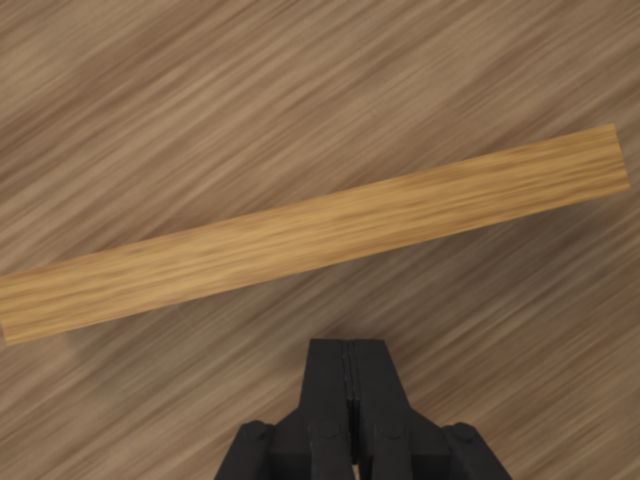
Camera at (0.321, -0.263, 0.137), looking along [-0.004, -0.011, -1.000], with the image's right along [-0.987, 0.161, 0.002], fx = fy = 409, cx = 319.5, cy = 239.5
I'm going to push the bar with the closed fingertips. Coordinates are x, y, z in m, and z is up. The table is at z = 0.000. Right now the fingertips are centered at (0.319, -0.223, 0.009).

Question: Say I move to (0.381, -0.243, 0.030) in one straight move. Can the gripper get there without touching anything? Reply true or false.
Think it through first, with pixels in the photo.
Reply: Path of the gripper's tip: (346, 368) to (107, 355)
Height above the table: 0.009 m to 0.030 m
Nothing is in the way.
Answer: true
